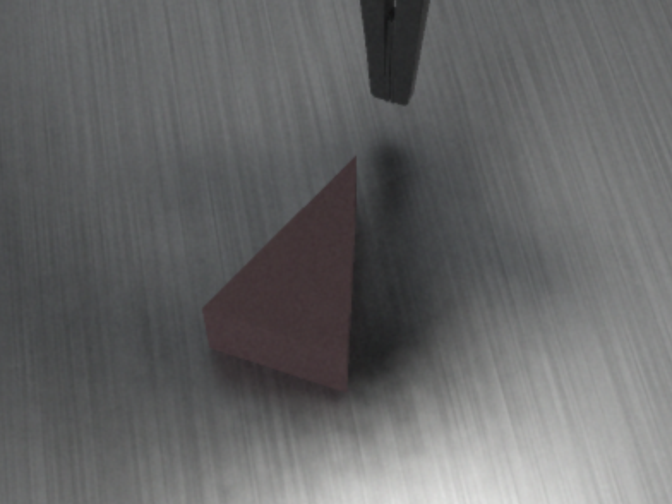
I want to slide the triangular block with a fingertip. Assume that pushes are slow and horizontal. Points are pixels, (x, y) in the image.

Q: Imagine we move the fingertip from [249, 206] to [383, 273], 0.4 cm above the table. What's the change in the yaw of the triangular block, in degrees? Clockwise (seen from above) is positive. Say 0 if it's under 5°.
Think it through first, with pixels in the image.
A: In the image, it goes mostly right.
The center of mass is at [304, 289]. Projected to the push's height, it's at [304, 300].
The push's line passes above the center of mass.
Pushing right, above the center of mass, turns it clockwise.
Answer: 50
